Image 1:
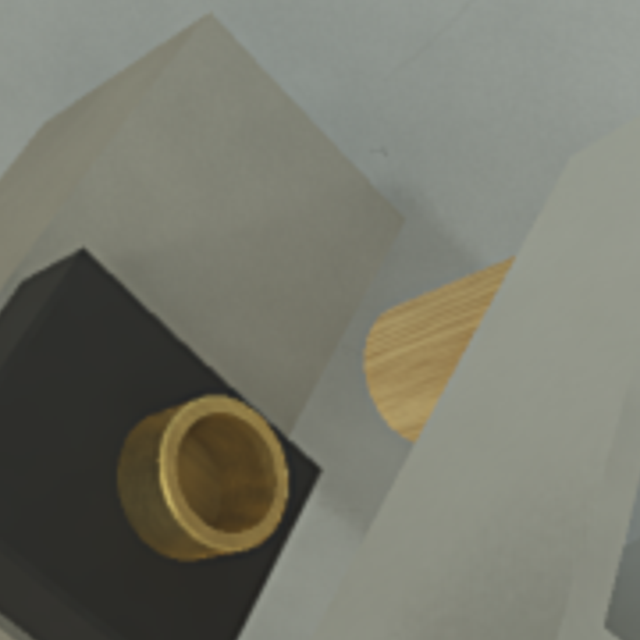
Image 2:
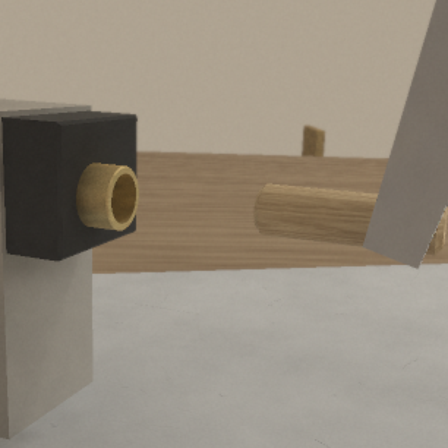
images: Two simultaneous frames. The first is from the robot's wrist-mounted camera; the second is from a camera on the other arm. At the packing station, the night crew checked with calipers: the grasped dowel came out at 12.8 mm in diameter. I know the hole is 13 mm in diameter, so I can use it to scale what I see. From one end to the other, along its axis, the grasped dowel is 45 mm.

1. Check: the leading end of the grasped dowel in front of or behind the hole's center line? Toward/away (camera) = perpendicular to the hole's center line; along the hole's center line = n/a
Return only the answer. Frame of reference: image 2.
Behind
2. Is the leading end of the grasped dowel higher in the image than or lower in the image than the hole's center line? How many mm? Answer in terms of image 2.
Higher, 1.3 mm
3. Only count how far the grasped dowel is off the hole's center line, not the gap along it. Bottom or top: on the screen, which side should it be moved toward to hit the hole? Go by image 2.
bottom
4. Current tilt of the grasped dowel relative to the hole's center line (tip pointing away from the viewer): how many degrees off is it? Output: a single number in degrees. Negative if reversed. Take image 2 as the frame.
-2
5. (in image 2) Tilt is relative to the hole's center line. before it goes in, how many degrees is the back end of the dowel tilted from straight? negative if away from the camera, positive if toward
-2°
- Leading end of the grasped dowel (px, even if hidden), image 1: x=411, y=378
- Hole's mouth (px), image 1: x=227, y=472
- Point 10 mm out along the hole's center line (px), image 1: x=282, y=457
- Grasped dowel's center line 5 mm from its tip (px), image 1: x=448, y=365
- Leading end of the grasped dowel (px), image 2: x=259, y=208
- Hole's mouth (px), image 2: x=124, y=198
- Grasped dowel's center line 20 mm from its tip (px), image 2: x=339, y=217
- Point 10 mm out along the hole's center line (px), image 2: x=159, y=202
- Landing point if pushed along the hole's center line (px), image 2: x=133, y=194
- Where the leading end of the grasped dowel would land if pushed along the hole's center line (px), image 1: x=192, y=446
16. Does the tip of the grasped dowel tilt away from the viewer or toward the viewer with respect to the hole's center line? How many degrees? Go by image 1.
Away, 1°
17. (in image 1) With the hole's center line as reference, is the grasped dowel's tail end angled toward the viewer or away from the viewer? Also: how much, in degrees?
Toward, 1°
